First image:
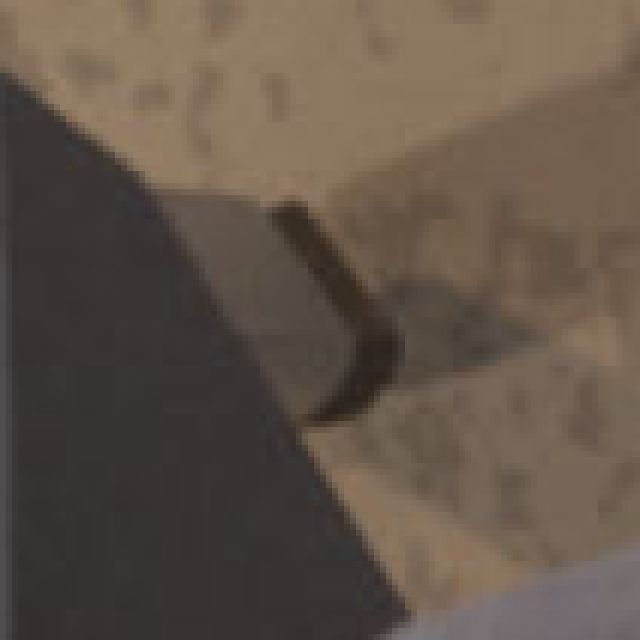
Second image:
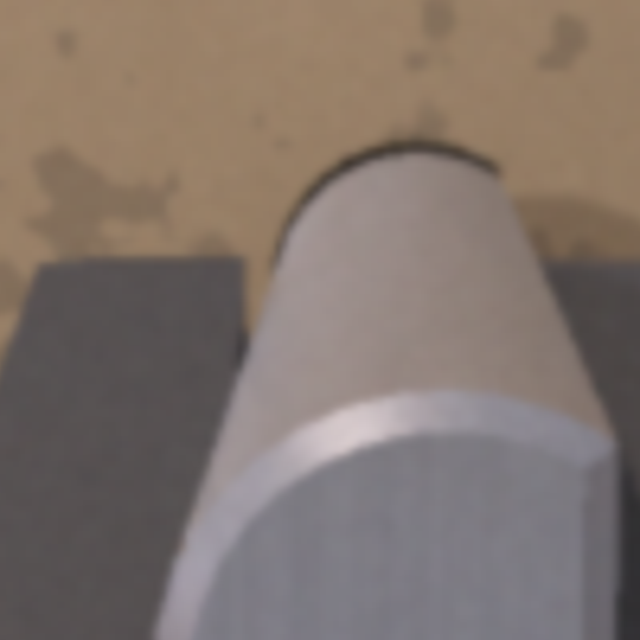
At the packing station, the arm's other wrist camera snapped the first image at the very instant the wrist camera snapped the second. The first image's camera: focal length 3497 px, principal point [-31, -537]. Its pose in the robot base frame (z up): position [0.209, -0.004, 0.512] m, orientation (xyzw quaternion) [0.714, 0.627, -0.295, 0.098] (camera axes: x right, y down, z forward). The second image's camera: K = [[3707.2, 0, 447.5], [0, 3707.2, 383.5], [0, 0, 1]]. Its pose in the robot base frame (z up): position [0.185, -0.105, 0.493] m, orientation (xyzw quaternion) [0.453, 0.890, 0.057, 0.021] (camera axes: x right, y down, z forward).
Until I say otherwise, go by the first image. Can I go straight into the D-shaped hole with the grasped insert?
Yes. It's lined up and straight, so push it straight in.
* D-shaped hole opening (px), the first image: [307, 313]
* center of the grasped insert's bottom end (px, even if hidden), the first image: [269, 310]
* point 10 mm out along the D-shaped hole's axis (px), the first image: [219, 306]
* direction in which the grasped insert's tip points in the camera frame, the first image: [0.54, 0.23, 0.81]
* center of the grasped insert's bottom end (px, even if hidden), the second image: [418, 296]
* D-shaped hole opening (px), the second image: [417, 285]
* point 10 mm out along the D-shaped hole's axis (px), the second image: [419, 309]
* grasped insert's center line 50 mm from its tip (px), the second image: [431, 472]
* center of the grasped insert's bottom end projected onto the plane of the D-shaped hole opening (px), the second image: [417, 285]
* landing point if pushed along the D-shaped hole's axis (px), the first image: [308, 313]
